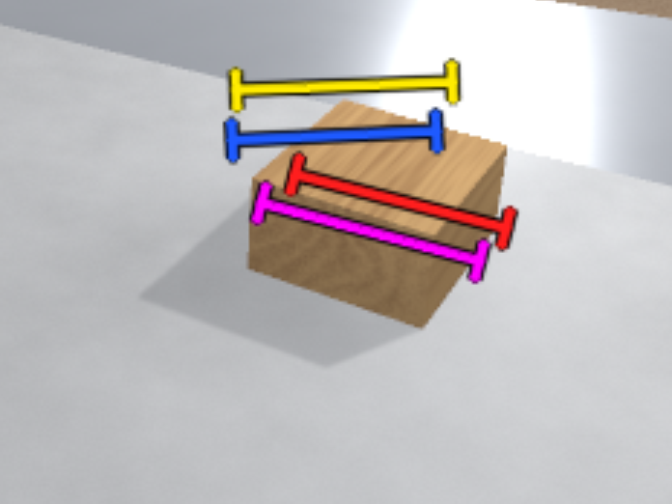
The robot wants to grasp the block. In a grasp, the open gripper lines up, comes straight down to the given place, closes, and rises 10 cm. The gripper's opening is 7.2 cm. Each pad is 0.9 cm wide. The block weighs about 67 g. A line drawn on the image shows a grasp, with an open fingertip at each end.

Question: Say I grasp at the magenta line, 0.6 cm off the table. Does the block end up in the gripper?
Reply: Yes.
